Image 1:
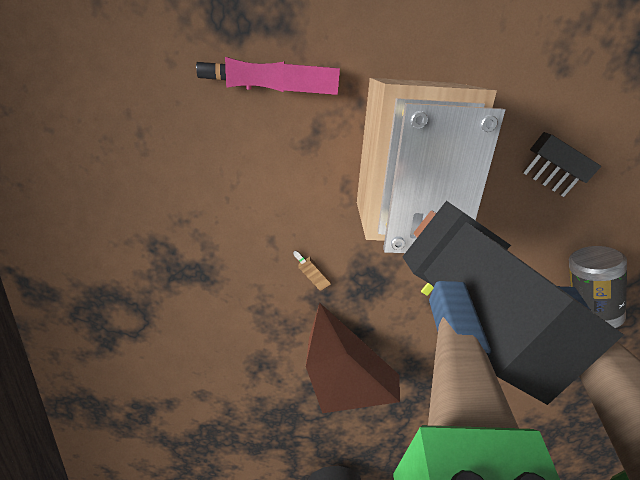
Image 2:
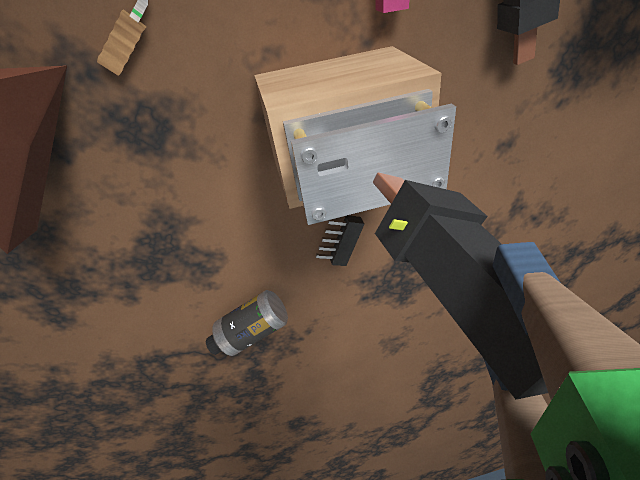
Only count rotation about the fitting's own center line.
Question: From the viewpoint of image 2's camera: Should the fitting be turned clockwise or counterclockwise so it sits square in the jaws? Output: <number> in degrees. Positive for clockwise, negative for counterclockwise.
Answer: -30
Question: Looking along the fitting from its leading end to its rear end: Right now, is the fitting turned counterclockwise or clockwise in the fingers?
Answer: Counterclockwise
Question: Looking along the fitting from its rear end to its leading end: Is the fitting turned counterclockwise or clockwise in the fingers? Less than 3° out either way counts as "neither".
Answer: Clockwise
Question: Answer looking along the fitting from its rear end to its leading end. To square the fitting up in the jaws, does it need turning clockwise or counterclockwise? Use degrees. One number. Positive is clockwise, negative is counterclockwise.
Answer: -30
